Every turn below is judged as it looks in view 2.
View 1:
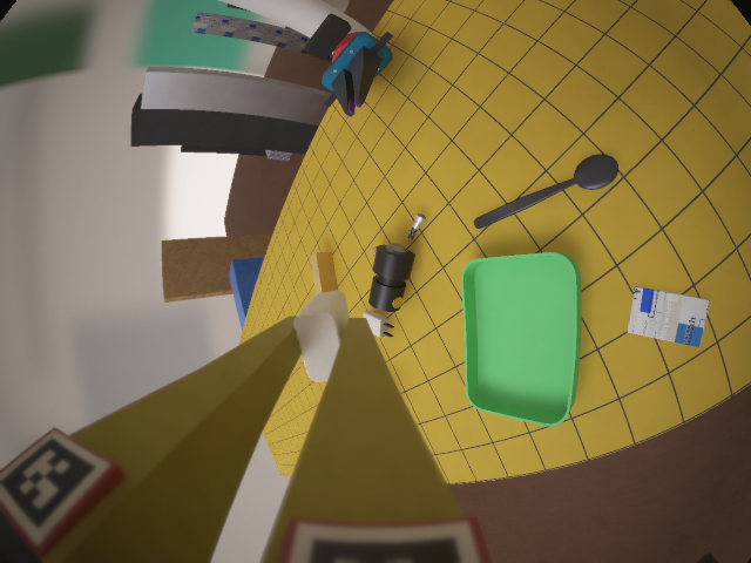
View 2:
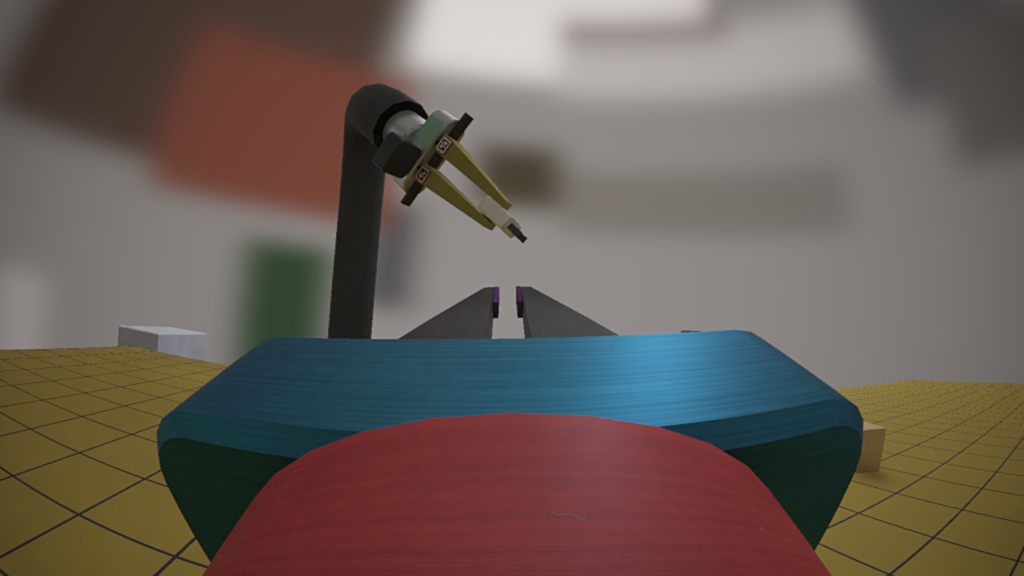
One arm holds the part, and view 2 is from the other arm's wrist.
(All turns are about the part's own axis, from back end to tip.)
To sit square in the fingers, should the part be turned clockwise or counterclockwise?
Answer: counterclockwise
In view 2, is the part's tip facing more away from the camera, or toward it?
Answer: toward
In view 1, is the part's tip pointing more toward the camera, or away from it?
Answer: away
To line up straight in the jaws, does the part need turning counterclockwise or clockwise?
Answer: counterclockwise
